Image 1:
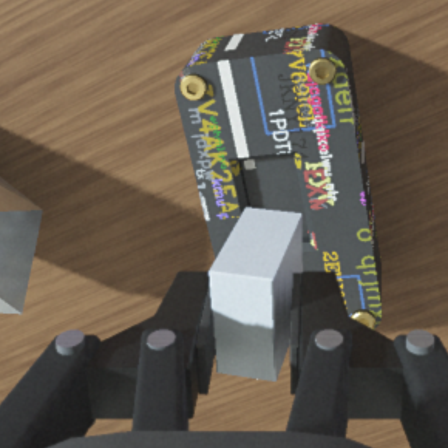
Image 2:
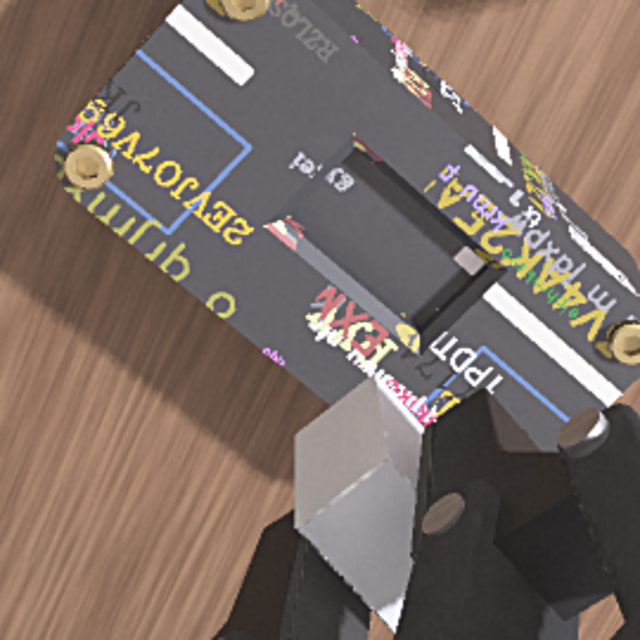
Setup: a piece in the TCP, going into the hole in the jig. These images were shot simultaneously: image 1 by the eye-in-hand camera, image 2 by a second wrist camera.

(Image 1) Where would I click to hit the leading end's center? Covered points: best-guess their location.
[275, 257]
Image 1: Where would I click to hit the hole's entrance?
[273, 205]
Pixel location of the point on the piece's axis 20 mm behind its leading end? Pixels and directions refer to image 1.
[247, 318]
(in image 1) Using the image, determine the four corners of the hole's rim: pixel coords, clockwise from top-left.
[236, 164], [293, 158], [309, 245], [255, 250]
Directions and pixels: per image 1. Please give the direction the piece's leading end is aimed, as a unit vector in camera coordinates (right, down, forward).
[0.21, -0.40, 0.89]
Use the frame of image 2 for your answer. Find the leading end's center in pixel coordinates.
[397, 472]
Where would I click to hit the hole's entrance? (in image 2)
[387, 248]
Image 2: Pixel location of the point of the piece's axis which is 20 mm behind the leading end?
[411, 557]
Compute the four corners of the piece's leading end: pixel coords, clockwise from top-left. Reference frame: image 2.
[295, 433], [374, 371], [495, 510], [419, 569]
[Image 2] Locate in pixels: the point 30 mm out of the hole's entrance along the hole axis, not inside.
[381, 339]
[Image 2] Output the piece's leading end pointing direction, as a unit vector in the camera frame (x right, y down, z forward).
[-0.15, -0.23, 0.96]
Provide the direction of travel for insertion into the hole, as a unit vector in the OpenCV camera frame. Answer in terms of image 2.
[-0.05, -0.32, 0.95]
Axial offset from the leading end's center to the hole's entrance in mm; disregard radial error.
40.7 mm
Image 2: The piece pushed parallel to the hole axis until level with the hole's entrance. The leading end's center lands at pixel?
[402, 325]
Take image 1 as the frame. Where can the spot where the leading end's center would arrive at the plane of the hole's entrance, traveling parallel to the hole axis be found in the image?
[295, 170]
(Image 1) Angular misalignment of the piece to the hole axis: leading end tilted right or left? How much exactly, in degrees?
right, 7°
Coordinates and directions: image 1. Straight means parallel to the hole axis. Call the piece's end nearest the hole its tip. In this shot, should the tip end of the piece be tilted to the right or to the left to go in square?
It should be tilted to the left.
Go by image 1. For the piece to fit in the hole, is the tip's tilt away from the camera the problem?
No
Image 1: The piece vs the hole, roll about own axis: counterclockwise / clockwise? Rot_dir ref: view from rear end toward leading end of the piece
clockwise
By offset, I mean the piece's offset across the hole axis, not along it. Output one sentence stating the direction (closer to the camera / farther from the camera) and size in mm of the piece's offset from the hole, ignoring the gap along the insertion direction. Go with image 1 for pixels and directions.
The piece is 11.9 mm closer to the camera.
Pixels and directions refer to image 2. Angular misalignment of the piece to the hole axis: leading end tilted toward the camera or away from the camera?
away
